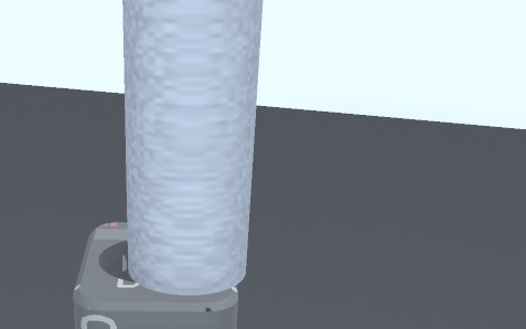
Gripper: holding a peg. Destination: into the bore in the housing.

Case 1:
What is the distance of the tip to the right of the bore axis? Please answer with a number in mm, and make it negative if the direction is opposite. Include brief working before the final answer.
Tip at (186, 269), bore at (155, 258)
Gap along the axis ≈ 0.2 mm
Pushed straight in, it lands at (186, 269)
Its miss has a component of 31.0 px to the right
Scale that way ≈ 4.89 px/mm
Offset = 31.0 / 4.89 = 6.3 mm
Answer: +6.3
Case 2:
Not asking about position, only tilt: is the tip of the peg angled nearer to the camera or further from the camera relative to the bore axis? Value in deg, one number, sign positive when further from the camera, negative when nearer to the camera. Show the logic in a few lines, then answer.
Tip at (186, 269)
30 mm back along its center line: (190, 118)
If it were straight, that would be at (190, 118)
The difference has a component of 0.0 px nearer to the camera
At about 1.34 px/mm, that's 0.0 / 1.34 = 0.0 mm
Its back end leans asin(0.0 / 30) = 0° that way
Answer: 0
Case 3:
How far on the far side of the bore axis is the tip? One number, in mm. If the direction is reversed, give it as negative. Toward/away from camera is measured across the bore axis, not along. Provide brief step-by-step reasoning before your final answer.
Tip at (186, 269), bore at (155, 258)
Gap along the axis ≈ 0.2 mm
Pushed straight in, it lands at (186, 269)
Its miss has a component of 10.6 px nearer to the camera
Scale that way ≈ 2.01 px/mm
Offset = 10.6 / 2.01 = 5.3 mm
Answer: -5.3
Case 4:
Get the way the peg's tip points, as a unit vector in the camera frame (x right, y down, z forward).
[0.00, 0.87, 0.49]
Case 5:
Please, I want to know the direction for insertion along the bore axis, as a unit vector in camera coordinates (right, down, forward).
[0.00, 0.87, 0.49]
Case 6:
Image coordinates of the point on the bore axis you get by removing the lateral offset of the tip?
(155, 258)
